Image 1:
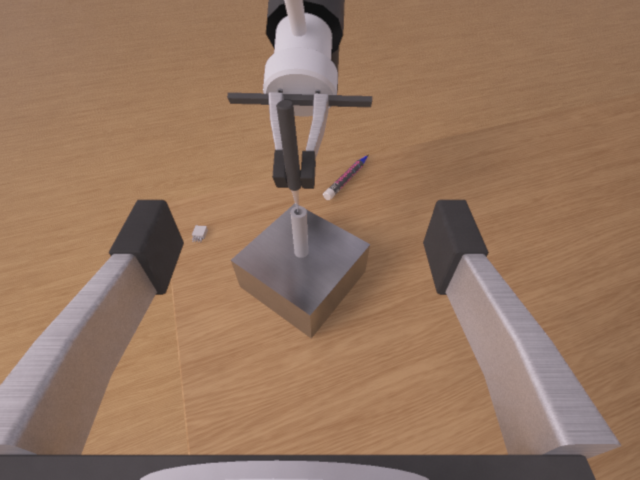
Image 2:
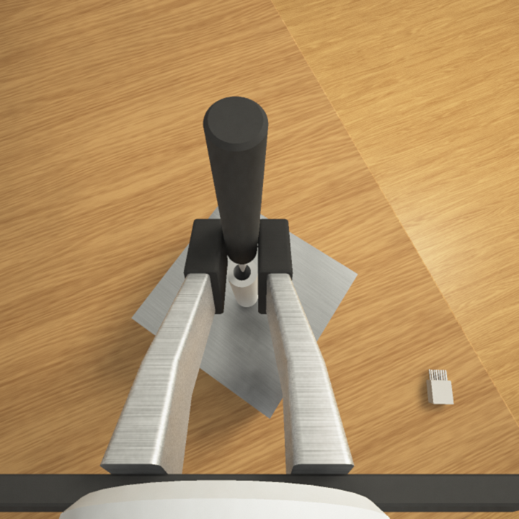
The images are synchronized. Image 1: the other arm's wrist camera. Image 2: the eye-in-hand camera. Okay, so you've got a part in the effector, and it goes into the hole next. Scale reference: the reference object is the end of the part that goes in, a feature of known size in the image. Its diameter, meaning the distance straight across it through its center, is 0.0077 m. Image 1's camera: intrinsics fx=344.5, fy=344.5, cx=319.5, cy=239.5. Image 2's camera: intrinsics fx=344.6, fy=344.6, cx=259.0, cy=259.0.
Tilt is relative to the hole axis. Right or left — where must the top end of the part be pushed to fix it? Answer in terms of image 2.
It must be pushed to the left.
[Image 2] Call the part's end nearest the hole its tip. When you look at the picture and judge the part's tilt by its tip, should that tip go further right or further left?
The tip should go further right.
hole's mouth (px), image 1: (298, 211)
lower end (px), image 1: (298, 211)
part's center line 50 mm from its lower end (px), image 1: (292, 170)
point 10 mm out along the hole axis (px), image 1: (298, 204)
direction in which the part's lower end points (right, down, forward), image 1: [0.04, 0.63, 0.77]
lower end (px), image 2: (242, 270)
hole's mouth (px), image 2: (242, 271)
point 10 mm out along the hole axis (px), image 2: (241, 266)
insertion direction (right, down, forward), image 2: [0.00, 0.28, 0.96]
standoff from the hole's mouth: 1.2 mm
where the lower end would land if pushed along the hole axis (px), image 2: (242, 270)
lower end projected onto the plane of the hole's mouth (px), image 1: (298, 212)
